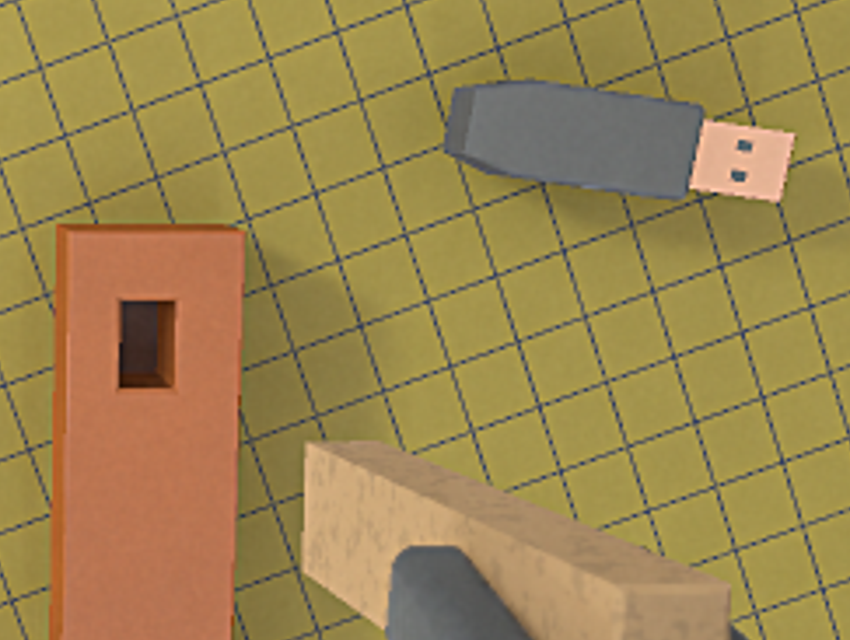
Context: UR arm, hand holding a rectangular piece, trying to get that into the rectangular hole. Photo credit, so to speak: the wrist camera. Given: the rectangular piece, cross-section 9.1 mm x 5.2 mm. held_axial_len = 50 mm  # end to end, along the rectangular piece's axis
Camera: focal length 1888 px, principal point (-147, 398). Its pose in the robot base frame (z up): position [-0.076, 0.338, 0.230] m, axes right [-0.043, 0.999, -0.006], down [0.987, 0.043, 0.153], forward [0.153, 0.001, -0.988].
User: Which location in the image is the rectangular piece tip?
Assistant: (339, 505)
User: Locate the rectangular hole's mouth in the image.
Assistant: (147, 345)
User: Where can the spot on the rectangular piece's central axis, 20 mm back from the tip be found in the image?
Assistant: (437, 560)
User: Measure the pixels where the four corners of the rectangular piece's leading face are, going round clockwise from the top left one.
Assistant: (304, 441), (378, 440), (374, 569), (301, 570)
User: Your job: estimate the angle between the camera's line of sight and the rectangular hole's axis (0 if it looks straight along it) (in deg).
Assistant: 11
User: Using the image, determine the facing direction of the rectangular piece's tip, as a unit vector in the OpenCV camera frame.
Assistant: [-0.03, -0.10, 0.99]
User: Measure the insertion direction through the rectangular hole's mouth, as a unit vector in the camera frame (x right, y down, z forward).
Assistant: [0.01, -0.15, 0.99]
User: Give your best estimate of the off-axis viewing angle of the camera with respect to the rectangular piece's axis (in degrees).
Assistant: 19
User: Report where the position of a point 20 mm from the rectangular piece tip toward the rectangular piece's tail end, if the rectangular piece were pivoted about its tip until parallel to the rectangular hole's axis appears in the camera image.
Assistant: (424, 576)
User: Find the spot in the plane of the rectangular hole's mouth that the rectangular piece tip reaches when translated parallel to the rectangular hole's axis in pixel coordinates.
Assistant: (148, 345)
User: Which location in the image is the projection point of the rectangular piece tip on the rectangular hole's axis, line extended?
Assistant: (339, 506)
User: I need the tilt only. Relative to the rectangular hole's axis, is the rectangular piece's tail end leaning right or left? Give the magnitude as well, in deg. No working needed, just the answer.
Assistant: 2° right
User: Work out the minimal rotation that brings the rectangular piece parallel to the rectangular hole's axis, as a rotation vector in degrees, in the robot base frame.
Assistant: [2, 3, 0]
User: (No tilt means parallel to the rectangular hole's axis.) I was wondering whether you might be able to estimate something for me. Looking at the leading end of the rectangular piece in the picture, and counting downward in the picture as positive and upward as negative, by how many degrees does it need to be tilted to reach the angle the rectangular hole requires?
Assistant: -3°
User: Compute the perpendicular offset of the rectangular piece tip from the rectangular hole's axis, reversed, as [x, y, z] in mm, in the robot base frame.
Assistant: [0.0, 0.0, 0.0]
